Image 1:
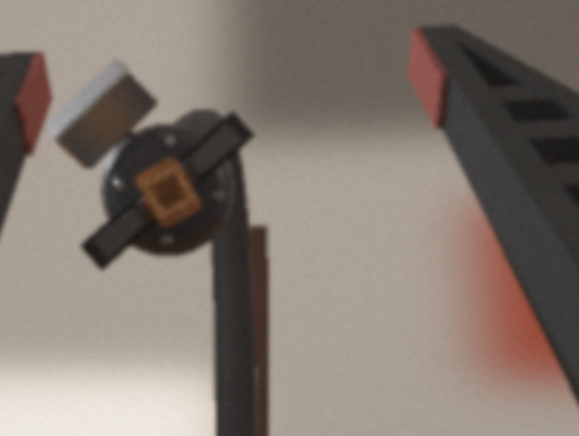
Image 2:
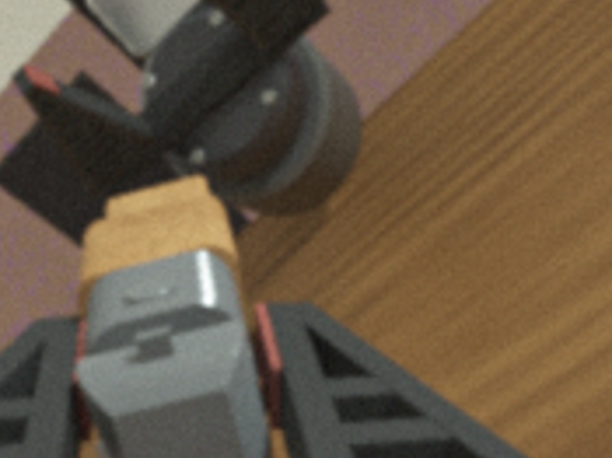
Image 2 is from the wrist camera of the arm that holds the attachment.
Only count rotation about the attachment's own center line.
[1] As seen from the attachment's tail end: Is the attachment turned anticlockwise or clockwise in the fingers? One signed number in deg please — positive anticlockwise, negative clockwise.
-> 12
